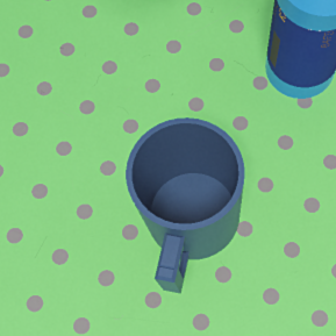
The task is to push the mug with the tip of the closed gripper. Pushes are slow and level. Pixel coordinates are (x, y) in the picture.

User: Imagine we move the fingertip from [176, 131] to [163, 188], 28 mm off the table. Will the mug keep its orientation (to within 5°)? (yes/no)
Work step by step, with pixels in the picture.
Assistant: In the picture, it goes mostly down.
The center of mass is at [188, 207].
The push's line passes left of the center of mass.
Pushing down, left of the center of mass, turns it counterclockwise.
Answer: no
